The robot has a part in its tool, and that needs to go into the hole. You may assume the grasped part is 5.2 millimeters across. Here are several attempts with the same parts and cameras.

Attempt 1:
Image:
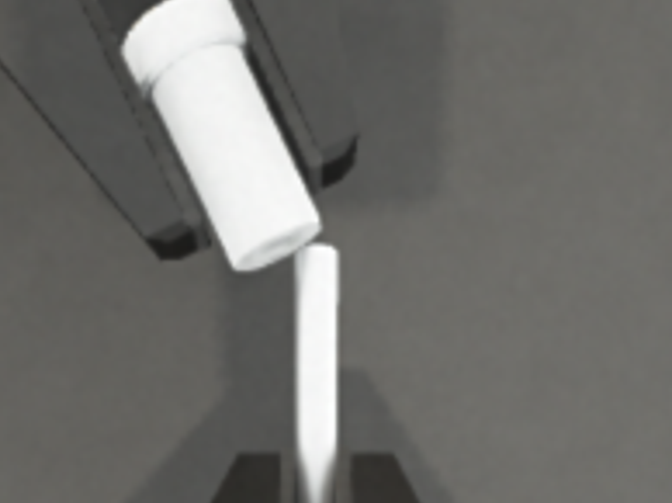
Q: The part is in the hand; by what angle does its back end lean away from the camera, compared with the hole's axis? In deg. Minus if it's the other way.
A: -4
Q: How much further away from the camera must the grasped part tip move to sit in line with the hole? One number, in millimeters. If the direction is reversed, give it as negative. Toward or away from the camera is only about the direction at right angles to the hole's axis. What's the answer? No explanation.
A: -2.3

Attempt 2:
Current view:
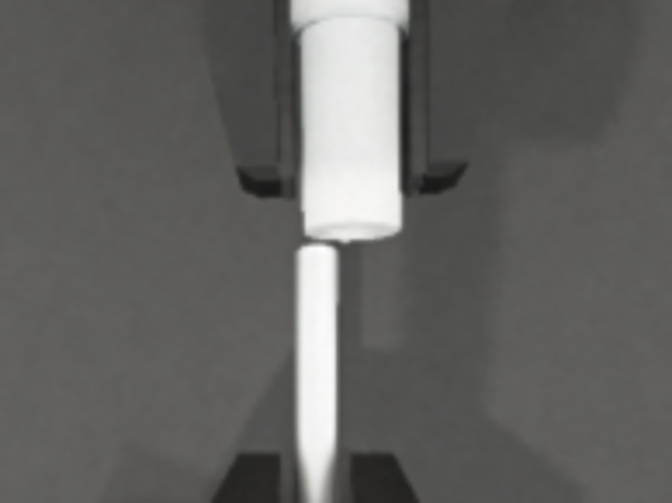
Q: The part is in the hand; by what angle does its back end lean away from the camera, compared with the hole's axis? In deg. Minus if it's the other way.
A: -5

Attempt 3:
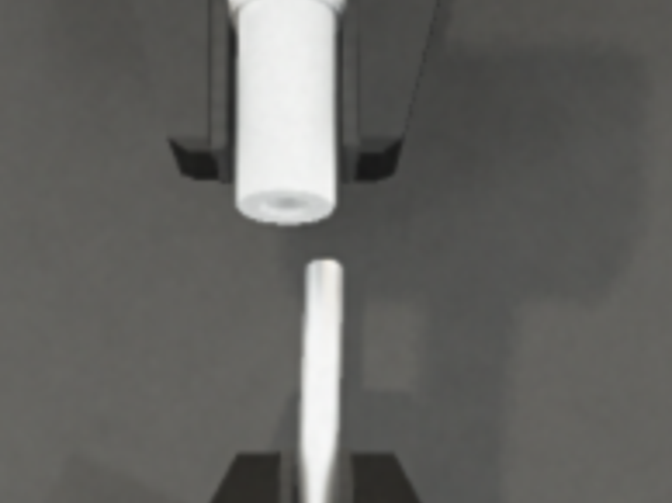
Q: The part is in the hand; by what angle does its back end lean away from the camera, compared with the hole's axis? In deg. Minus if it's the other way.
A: -13
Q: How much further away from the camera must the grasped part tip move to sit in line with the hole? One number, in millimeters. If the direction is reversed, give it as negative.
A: -9.1

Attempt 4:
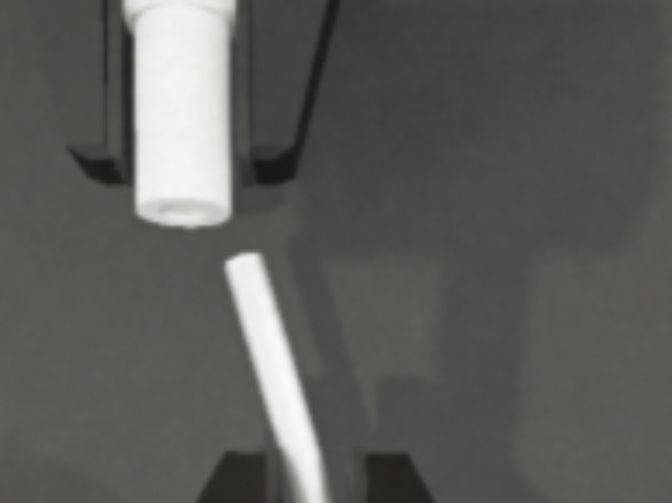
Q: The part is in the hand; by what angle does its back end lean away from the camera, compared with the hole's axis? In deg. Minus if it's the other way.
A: -2
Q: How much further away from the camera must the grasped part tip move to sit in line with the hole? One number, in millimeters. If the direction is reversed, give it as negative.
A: 3.3

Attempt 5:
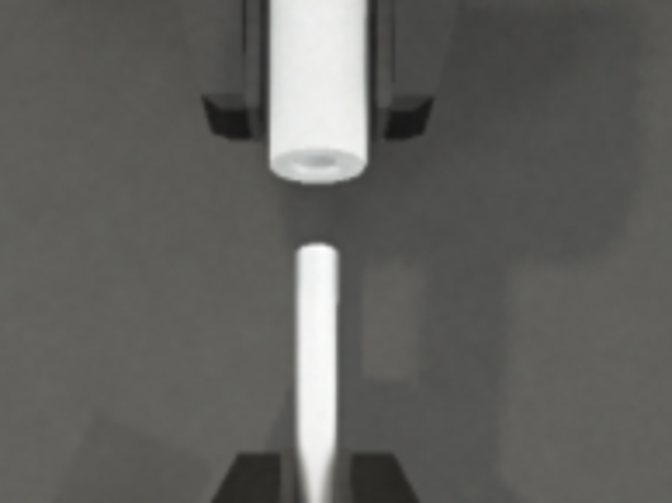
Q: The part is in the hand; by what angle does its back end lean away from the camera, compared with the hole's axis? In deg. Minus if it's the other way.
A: 0
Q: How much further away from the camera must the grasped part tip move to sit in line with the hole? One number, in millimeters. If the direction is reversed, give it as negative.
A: 0.0

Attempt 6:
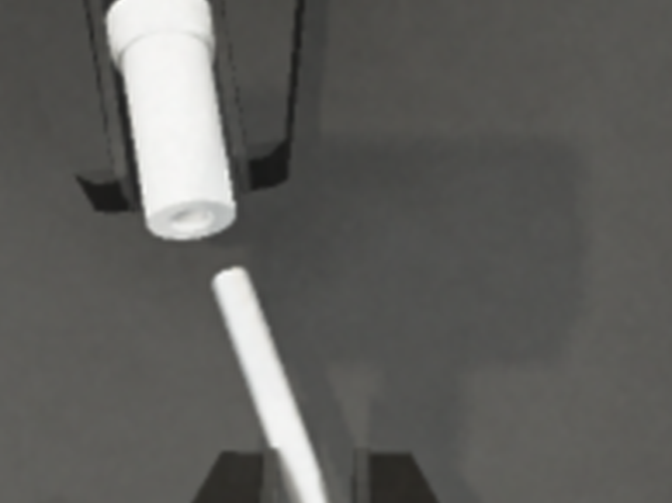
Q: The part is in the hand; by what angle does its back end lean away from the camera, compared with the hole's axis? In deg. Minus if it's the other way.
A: -8
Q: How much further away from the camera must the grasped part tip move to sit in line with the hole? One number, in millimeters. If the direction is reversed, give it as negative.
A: 2.3

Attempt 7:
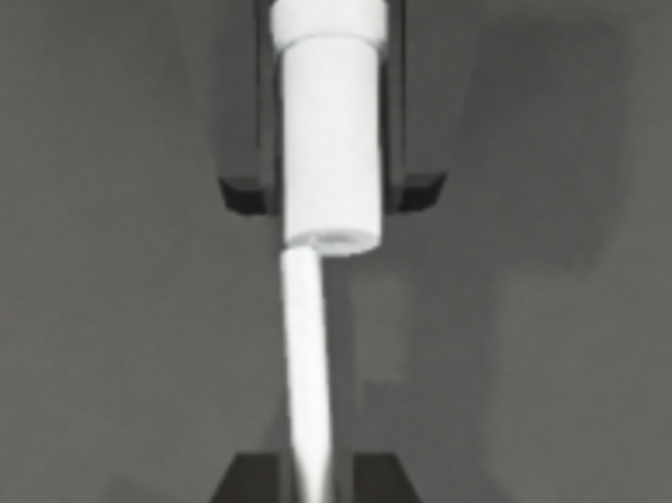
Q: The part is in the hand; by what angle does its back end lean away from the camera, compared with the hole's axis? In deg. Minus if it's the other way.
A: -2
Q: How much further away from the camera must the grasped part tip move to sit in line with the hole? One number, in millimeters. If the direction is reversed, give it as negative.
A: -0.2
